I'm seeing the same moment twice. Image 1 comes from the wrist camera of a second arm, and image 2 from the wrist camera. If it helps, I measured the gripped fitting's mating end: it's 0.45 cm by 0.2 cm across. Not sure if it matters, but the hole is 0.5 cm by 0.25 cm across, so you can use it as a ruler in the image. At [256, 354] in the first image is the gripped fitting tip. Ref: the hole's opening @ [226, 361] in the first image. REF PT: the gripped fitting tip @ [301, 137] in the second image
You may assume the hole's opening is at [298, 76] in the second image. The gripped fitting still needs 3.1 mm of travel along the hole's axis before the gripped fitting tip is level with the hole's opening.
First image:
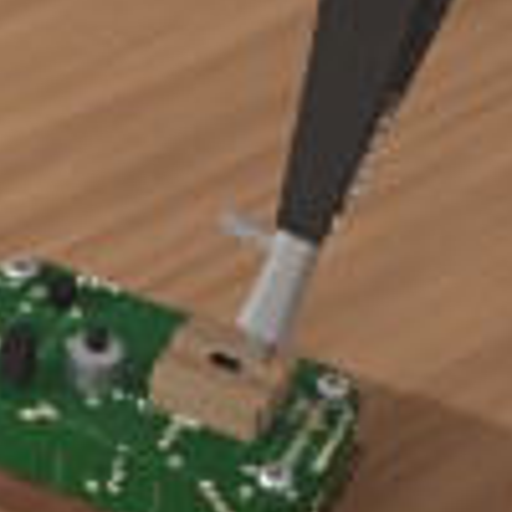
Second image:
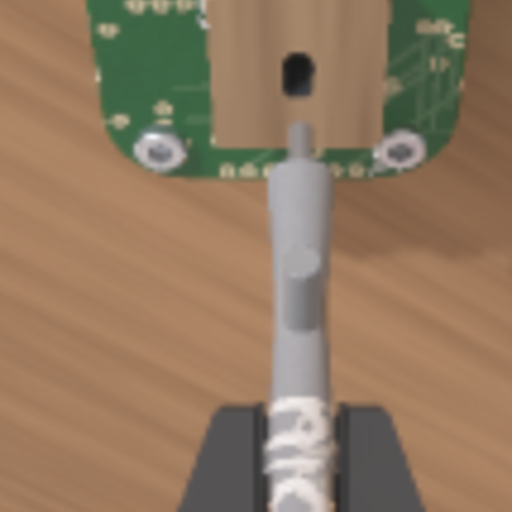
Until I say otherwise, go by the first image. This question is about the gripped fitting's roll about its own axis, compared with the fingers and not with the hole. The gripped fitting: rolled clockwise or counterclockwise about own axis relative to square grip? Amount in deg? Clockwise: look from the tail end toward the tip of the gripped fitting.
Can't tell exactly from this view: probably between 16° clockwise and 12° counterclockwise. A closer look or another angle would help.
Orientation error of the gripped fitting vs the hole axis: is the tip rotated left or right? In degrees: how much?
Left, 7°
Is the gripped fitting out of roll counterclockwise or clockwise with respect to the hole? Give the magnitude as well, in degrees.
Can't tell exactly from this view: somewhere between 4° clockwise and 24° counterclockwise. A closer look or another angle would help.
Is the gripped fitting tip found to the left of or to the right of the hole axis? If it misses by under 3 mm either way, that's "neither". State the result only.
Right
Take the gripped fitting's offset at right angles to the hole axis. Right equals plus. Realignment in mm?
-4.1 mm
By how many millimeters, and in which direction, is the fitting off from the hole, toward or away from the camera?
0.9 mm toward the camera
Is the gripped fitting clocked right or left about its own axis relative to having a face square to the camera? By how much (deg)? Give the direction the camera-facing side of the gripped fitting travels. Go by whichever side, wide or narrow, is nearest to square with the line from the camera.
Unclear from this view: somewhere between 29° left and 32° right. I'd look again from closer, or from another side.
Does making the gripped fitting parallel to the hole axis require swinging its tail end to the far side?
Yes
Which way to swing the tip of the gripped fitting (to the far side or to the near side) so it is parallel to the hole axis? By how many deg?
Near side, 2°
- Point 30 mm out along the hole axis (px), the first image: [257, 192]
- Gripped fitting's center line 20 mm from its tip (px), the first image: [296, 250]
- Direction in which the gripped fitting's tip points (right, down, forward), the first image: [-0.23, 0.63, 0.74]
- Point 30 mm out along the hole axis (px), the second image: [299, 364]
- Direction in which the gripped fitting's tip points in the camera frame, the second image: [0.00, -0.83, 0.55]
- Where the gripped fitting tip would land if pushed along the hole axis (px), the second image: [301, 112]
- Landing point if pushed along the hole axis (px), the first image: [253, 370]
